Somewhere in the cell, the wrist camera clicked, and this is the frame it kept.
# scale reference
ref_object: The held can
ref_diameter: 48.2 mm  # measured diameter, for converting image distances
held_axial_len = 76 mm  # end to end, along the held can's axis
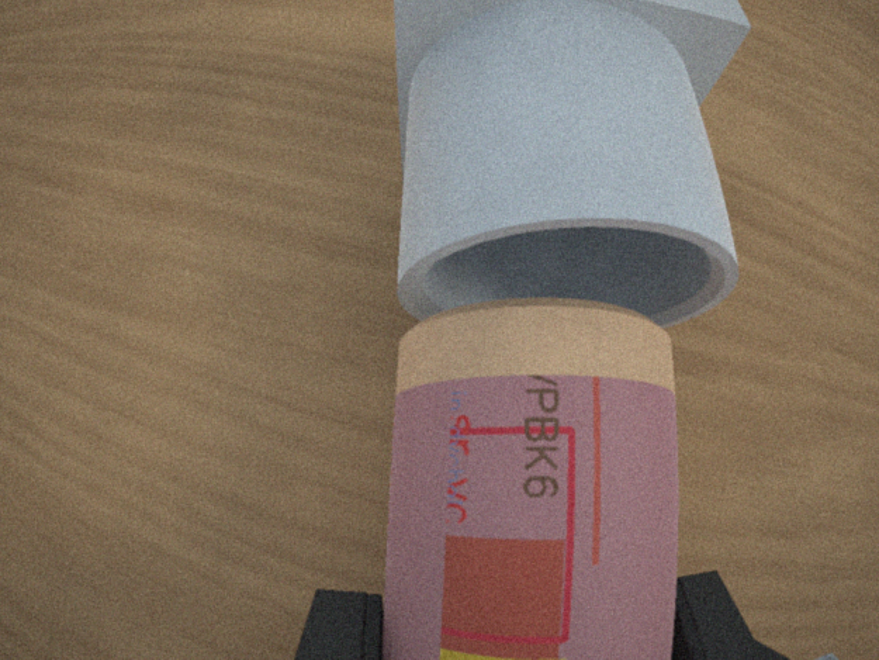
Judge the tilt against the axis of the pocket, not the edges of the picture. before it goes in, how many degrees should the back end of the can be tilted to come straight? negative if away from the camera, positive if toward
-2°
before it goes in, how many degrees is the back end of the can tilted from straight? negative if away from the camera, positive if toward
+2°
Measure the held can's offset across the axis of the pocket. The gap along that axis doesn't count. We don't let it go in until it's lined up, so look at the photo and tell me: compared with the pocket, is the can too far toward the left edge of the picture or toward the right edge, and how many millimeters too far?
Toward the left edge, 6 mm
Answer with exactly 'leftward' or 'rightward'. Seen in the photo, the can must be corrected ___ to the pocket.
rightward
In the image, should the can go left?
No
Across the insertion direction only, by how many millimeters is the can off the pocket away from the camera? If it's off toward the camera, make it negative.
+7 mm
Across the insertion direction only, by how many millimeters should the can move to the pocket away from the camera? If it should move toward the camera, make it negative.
-7 mm
